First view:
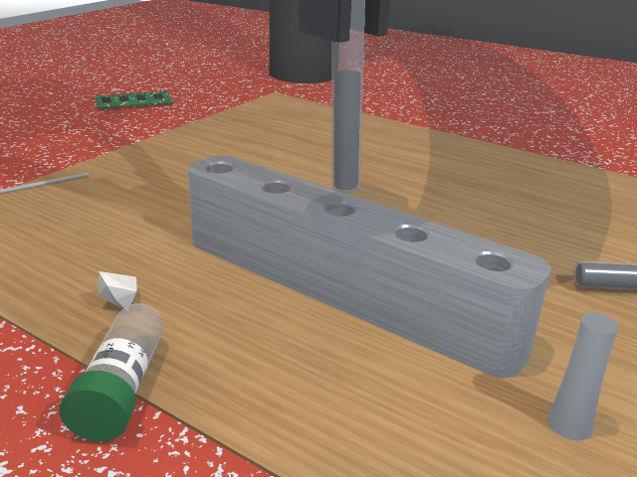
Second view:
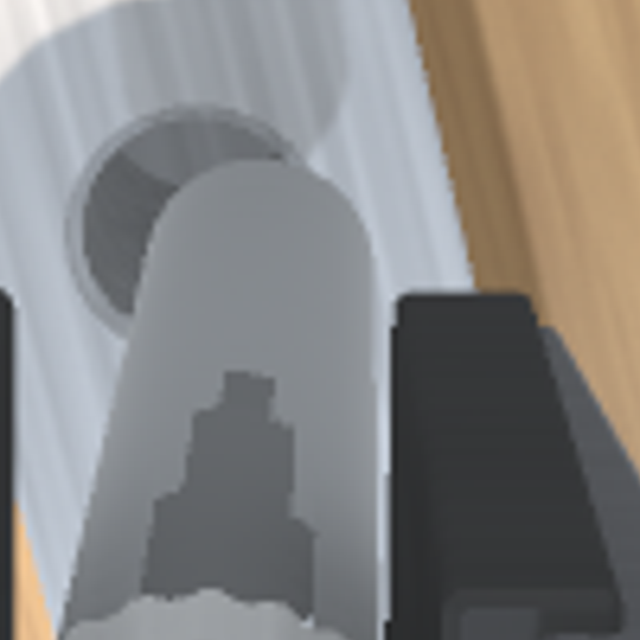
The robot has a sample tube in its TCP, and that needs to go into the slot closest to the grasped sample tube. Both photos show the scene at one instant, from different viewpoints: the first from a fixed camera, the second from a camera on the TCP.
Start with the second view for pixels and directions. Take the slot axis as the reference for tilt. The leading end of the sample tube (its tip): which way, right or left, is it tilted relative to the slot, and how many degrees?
Right, 2°
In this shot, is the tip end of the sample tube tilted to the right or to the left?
It's tilted to the right.
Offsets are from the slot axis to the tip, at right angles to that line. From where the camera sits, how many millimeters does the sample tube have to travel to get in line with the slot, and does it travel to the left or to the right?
4 mm, to the left
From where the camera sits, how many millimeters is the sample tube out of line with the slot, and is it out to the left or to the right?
4 mm, to the right
